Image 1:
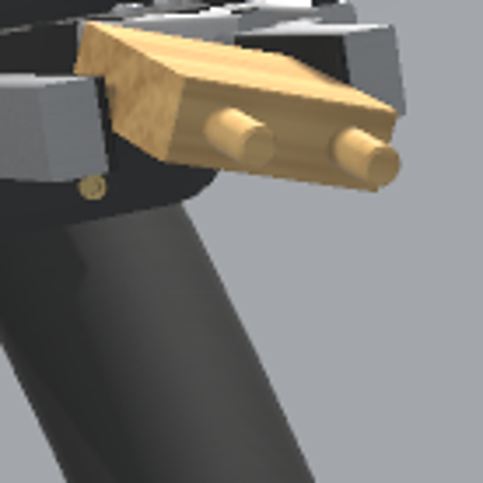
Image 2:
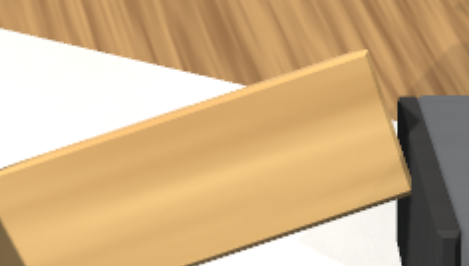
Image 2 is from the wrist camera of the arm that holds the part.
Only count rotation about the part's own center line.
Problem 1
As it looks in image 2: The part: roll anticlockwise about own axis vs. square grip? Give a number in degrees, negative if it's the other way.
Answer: 18
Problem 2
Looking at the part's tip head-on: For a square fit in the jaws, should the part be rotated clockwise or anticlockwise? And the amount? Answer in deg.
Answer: 18° anticlockwise
